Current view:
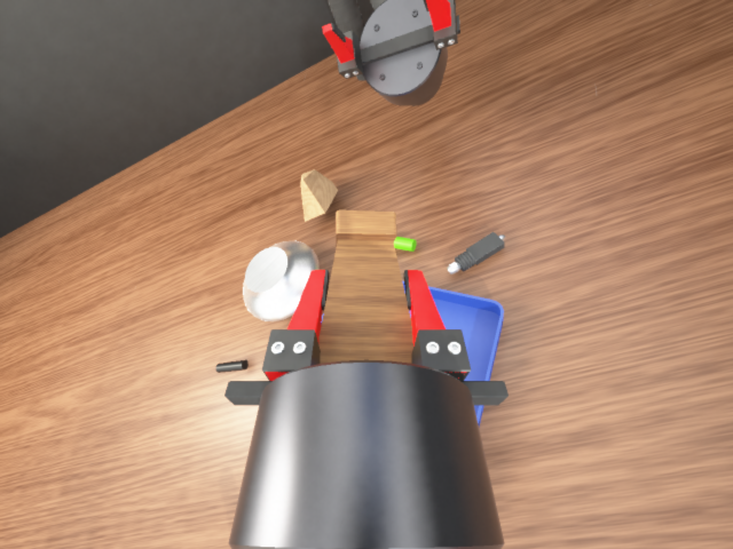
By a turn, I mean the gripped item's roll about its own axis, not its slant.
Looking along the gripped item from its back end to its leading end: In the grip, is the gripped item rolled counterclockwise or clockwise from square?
Clockwise

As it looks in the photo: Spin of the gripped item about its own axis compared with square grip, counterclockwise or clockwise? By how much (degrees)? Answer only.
5 deg clockwise
